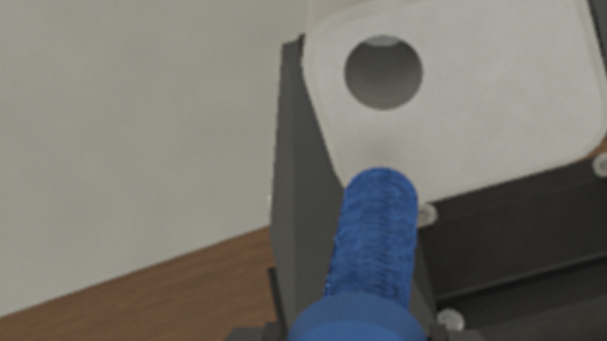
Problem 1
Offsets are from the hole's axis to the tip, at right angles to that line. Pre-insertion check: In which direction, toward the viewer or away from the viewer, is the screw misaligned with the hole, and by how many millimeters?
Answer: Away from the viewer, 6 mm

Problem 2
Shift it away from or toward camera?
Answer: Toward

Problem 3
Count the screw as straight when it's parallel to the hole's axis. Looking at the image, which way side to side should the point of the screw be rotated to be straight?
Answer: Left
